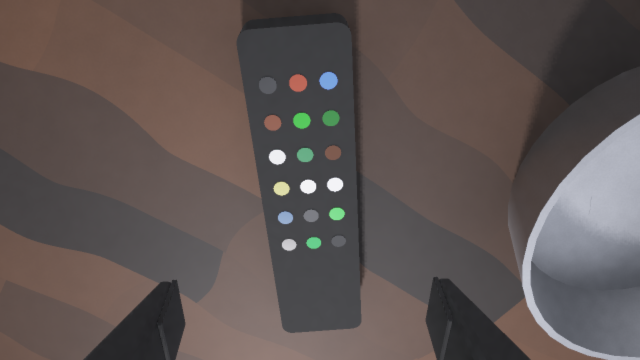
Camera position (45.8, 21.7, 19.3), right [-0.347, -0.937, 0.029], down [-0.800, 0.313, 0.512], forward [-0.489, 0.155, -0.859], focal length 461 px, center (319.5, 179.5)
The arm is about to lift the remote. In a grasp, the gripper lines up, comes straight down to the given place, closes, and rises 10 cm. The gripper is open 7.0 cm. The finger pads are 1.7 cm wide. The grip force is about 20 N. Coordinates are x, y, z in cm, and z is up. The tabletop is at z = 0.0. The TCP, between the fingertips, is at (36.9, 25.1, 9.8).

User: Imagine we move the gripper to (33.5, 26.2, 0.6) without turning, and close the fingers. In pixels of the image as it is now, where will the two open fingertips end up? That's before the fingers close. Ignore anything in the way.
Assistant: (238, 215) and (380, 214)

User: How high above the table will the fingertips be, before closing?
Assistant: 0.6 cm

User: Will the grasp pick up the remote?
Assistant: Yes.

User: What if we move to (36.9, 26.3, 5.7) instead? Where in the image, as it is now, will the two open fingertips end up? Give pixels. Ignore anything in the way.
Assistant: (179, 226) and (372, 224)

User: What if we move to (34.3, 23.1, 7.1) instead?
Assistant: (287, 278) and (484, 276)

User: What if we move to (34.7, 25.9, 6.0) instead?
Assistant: (216, 271) and (399, 269)

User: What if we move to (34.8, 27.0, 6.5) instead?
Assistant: (184, 285) and (372, 283)

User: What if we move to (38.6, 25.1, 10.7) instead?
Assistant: (138, 279) and (420, 276)

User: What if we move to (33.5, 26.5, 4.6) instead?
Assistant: (219, 271) and (385, 270)

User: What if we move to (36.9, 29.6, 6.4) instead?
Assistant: (93, 264) and (287, 262)
